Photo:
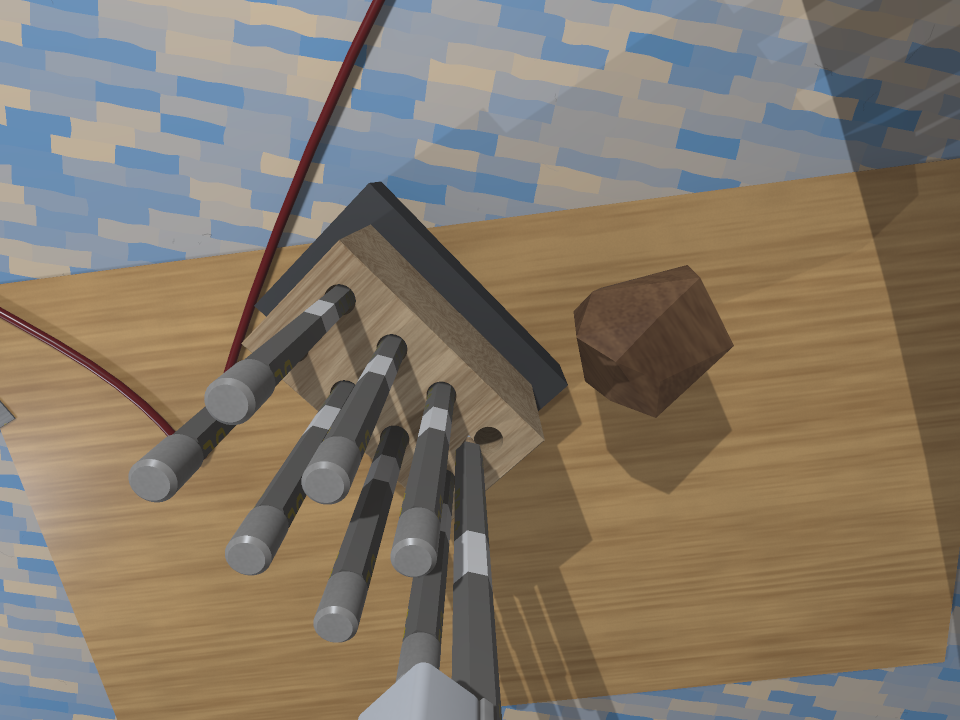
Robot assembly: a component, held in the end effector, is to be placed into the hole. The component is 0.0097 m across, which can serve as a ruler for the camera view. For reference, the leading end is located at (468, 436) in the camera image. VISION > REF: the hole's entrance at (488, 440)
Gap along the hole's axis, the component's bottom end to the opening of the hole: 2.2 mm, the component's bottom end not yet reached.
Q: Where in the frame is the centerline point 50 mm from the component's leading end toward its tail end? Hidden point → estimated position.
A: (471, 516)
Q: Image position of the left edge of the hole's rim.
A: (473, 440)
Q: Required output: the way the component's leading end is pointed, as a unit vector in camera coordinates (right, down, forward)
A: [-0.03, -0.33, 0.94]
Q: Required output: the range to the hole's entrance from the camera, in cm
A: 22.1 cm
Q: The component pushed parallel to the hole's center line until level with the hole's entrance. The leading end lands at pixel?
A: (468, 434)
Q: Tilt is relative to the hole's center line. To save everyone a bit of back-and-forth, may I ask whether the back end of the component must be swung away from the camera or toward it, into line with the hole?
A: Toward
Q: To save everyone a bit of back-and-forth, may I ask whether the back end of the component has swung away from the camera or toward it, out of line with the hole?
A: Away
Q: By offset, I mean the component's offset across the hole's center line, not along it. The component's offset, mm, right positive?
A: -7.2 mm
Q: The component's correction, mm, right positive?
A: 7.2 mm
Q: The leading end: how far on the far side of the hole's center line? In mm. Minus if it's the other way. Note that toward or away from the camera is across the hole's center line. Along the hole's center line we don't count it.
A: -2.4
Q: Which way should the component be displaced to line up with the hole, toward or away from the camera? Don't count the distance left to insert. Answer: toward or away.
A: away
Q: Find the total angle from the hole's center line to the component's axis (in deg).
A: 2.4°
